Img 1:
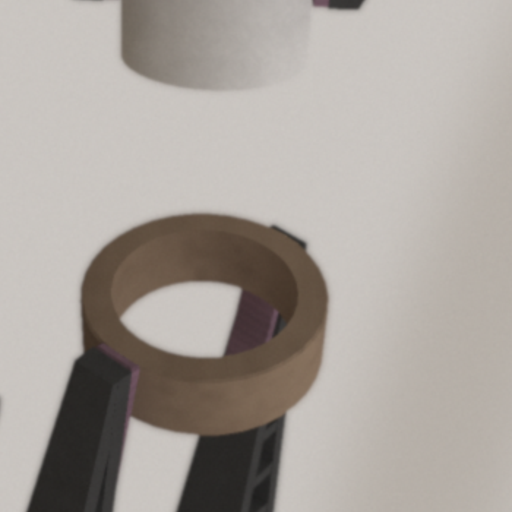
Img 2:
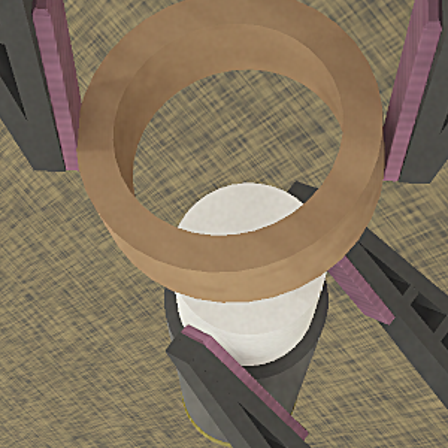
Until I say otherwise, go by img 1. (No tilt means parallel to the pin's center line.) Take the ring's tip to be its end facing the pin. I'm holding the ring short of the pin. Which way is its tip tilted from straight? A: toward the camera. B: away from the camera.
A

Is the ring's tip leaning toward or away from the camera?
It's leaning toward the camera.

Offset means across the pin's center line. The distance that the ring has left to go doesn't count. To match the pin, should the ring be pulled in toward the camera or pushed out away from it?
Pulled in
